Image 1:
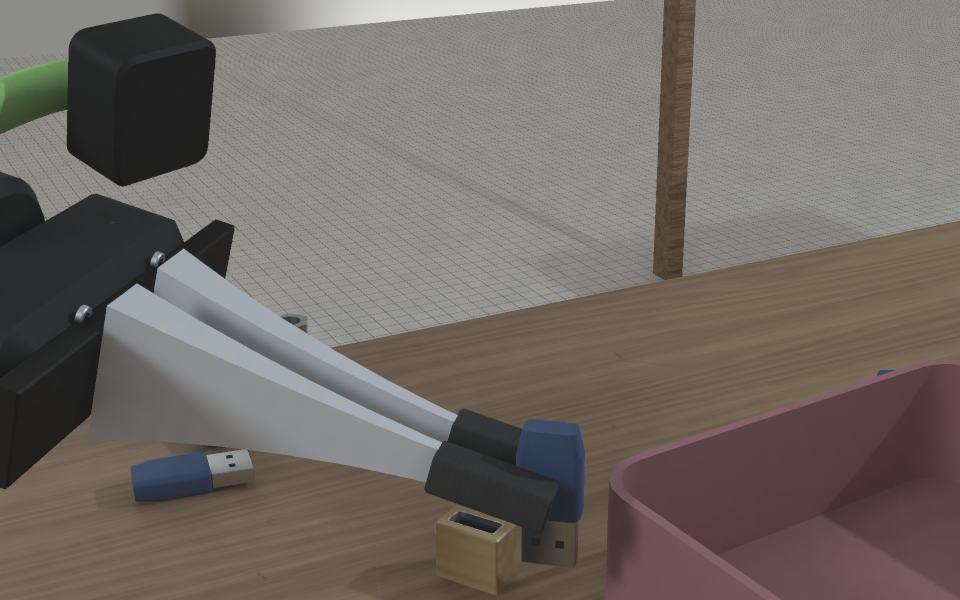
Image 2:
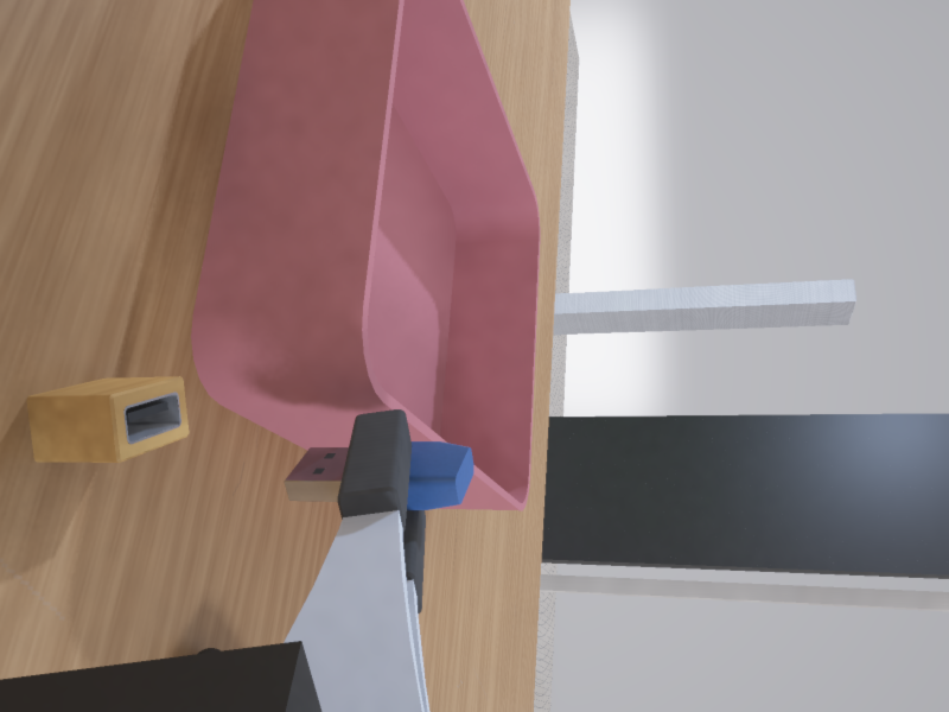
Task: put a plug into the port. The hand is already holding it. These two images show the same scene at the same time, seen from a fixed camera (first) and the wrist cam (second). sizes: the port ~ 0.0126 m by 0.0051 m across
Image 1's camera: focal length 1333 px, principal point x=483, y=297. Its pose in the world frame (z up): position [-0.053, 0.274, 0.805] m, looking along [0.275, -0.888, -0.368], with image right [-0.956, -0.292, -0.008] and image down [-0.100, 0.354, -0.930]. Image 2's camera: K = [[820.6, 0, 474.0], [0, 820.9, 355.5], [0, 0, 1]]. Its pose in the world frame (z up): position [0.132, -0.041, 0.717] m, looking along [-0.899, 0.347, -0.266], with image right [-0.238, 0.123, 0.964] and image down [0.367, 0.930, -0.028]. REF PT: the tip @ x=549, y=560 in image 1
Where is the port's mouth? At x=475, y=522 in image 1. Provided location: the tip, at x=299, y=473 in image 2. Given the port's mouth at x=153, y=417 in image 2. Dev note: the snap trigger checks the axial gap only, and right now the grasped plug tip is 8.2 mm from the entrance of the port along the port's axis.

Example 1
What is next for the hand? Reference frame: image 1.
Twist the plug 17.2° clockwise, as seen from its rear end. Move the plug 17 mm to the left and 29 mm away from the viewer. Then slide it straight in.
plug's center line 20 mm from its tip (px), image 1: x=550, y=480
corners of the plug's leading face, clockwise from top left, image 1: x=524, y=551, x=578, y=558, x=574, y=569, x=520, y=562
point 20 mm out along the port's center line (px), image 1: x=474, y=449
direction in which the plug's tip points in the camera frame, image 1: [0.01, 0.93, 0.37]
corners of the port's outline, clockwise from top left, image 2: x=125, y=408, x=176, y=393, x=180, y=424, x=128, y=442
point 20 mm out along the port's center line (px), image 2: x=269, y=416
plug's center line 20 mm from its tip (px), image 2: x=398, y=474
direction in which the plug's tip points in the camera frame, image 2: [-0.96, 0.03, 0.27]
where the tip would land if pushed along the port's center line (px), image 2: x=260, y=472
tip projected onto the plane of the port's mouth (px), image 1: x=549, y=591
